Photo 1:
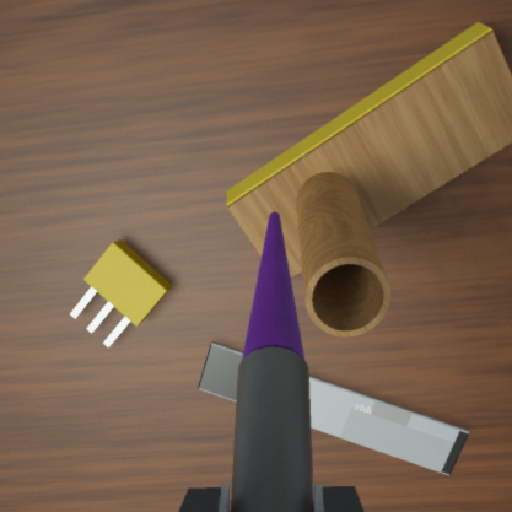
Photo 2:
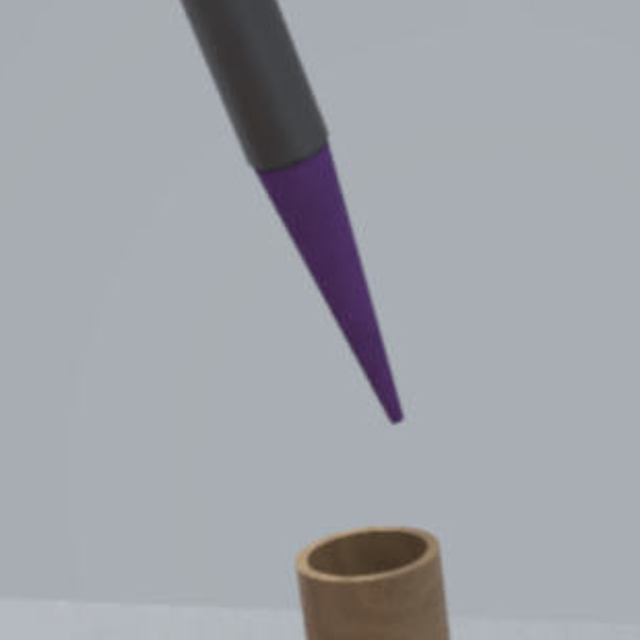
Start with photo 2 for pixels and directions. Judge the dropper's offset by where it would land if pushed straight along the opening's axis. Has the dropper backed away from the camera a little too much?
Yes
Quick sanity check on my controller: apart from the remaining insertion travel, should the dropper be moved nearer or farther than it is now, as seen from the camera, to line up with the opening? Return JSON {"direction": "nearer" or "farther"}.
{"direction": "nearer"}
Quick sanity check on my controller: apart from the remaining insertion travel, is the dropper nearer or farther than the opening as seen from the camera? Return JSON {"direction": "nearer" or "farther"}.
{"direction": "farther"}
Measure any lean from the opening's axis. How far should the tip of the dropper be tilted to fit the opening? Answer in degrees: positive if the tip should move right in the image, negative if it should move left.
-13°
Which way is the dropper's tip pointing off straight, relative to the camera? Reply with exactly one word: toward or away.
away
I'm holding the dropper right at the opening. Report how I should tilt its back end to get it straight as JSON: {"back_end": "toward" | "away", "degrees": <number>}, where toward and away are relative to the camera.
{"back_end": "away", "degrees": 10}
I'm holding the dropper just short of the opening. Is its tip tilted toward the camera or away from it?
Away from the camera.
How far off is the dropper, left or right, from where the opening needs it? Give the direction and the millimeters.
7 mm right
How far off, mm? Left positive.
-7 mm
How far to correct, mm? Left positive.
7 mm
